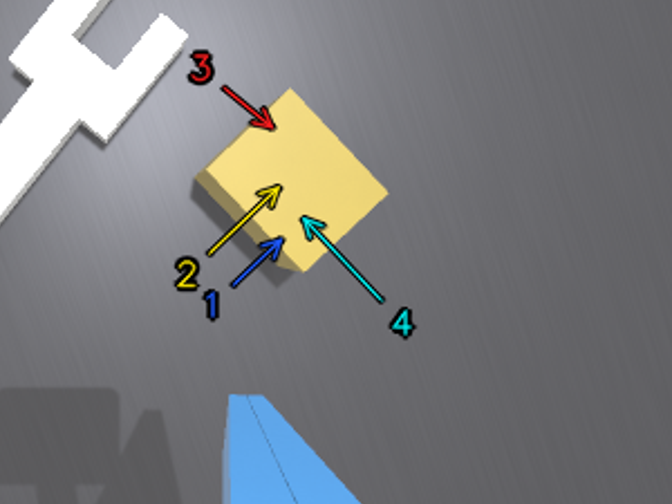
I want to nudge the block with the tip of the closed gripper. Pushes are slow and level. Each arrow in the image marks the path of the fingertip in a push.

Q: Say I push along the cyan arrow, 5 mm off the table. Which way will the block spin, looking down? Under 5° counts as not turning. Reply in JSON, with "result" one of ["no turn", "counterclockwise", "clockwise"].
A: {"result": "no turn"}
